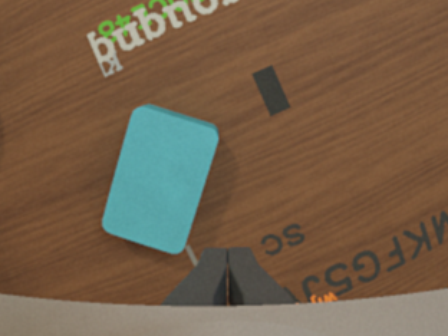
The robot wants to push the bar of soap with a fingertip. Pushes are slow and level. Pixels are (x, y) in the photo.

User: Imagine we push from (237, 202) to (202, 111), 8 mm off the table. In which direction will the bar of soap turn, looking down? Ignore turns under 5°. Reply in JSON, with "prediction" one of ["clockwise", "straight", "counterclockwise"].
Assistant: {"prediction": "counterclockwise"}
